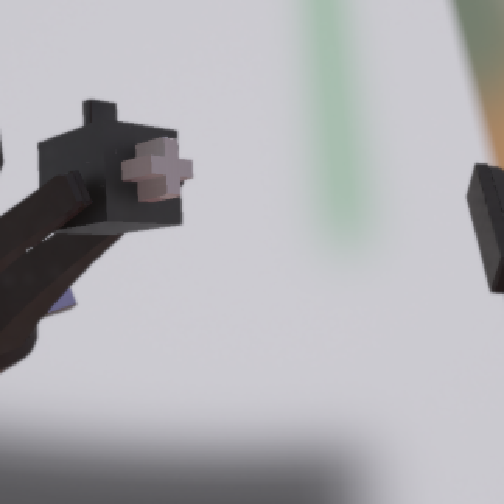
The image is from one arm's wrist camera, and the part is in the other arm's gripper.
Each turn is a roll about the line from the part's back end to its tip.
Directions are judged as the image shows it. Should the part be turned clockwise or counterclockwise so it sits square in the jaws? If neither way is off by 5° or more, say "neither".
Counterclockwise
